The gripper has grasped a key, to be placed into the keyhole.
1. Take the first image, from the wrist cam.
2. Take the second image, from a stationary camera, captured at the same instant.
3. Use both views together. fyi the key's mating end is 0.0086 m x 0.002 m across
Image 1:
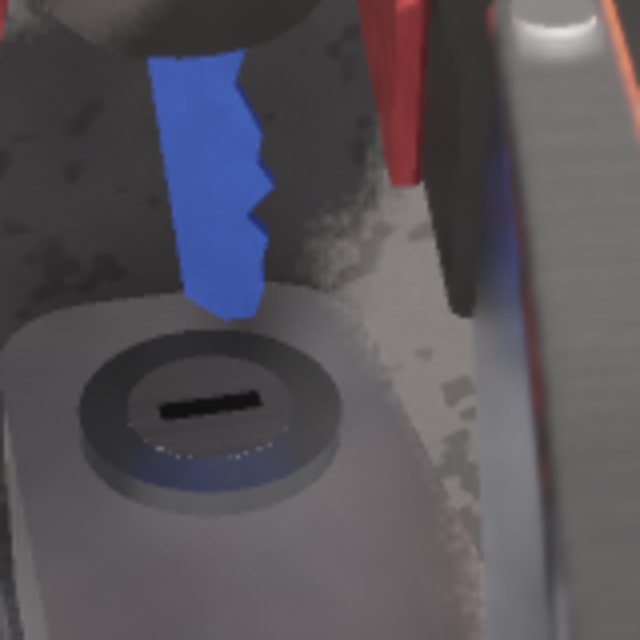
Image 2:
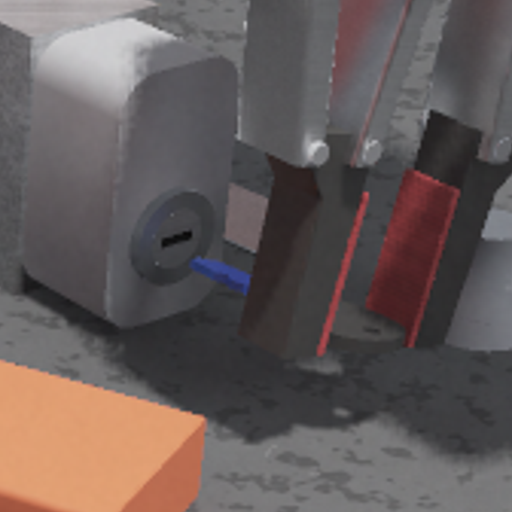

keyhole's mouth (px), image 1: [210, 406]
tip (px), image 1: [239, 311]
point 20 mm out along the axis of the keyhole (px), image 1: [209, 218]
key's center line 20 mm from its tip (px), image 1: [212, 116]
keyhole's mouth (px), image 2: [176, 238]
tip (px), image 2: [194, 262]
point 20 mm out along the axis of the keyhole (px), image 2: [240, 271]
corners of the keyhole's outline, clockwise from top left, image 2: [162, 238], [192, 229], [191, 239], [161, 248]
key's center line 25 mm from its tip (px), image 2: [285, 301]
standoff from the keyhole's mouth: 8.9 mm
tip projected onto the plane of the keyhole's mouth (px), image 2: [166, 248]
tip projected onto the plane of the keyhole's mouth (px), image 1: [238, 391]
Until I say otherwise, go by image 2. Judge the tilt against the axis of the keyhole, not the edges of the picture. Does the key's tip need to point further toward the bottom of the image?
No
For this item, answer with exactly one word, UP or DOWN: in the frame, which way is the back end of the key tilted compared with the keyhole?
UP
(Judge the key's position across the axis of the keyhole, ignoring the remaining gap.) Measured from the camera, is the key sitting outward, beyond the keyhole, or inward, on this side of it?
Inward
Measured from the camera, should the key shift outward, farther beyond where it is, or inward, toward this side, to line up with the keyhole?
Outward
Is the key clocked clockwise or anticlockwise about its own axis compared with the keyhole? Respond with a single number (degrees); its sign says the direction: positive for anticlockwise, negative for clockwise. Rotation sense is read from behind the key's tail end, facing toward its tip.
-12
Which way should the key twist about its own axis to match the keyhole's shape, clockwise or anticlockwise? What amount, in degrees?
anticlockwise, 12°
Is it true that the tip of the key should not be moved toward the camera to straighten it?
Yes
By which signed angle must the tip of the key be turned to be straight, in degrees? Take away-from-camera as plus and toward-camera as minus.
+5°
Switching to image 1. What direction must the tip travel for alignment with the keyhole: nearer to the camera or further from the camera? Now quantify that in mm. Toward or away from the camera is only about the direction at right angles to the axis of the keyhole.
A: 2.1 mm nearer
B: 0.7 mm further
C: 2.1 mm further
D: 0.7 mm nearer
A
